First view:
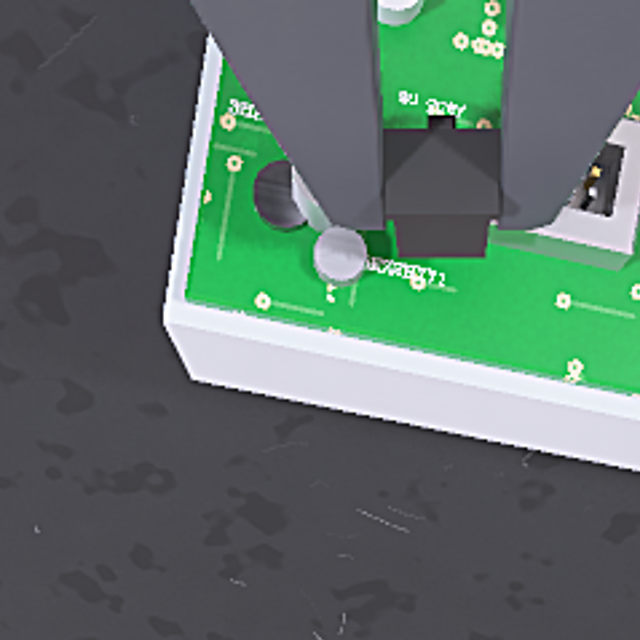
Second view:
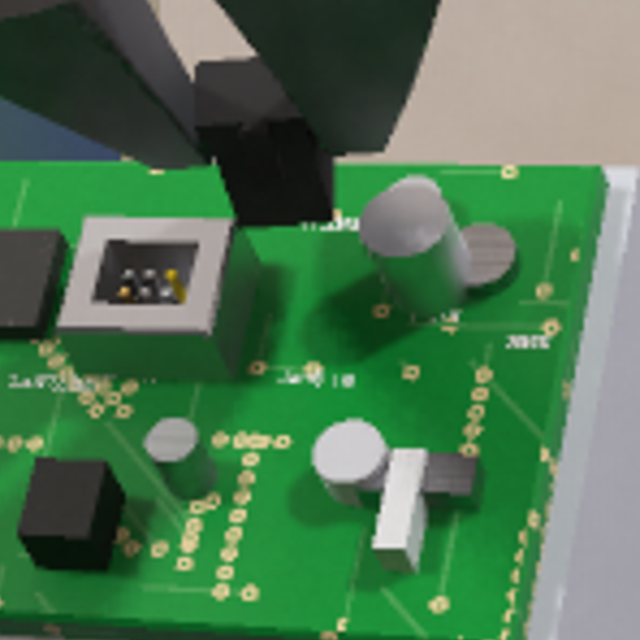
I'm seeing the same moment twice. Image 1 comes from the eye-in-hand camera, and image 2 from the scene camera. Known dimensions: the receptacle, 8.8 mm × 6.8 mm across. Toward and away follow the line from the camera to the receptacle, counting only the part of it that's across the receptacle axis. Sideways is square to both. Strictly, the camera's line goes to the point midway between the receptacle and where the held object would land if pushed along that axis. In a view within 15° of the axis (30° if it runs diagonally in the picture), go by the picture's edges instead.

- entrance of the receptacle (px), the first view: [575, 172]
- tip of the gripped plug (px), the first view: [441, 224]
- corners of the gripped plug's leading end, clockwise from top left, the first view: [398, 189], [485, 189], [485, 258], [398, 258]
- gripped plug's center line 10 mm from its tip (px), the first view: [441, 191]
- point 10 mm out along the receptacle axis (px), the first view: [596, 137]
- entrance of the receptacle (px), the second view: [145, 272]
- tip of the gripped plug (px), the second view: [288, 198]
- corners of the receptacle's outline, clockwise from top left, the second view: [106, 240], [199, 241], [184, 305], [90, 303]
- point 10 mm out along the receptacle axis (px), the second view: [109, 205]
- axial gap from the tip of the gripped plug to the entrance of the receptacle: 0.7 mm
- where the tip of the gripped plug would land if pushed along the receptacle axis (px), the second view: [290, 203]
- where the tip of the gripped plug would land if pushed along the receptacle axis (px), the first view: [441, 226]
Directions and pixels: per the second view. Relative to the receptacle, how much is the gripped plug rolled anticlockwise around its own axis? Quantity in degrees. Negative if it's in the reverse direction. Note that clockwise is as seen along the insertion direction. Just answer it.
11
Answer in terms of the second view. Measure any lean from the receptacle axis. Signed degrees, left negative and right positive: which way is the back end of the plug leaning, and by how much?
+5°
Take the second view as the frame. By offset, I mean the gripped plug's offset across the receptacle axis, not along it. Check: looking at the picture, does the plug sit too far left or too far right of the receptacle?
Too far right
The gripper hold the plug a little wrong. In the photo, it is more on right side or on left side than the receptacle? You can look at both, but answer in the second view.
Right side
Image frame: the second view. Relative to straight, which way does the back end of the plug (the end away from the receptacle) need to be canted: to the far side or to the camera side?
Far side
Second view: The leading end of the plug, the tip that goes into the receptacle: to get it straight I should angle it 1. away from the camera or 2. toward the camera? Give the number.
2
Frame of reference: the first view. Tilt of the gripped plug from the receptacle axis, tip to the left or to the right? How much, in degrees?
5° right
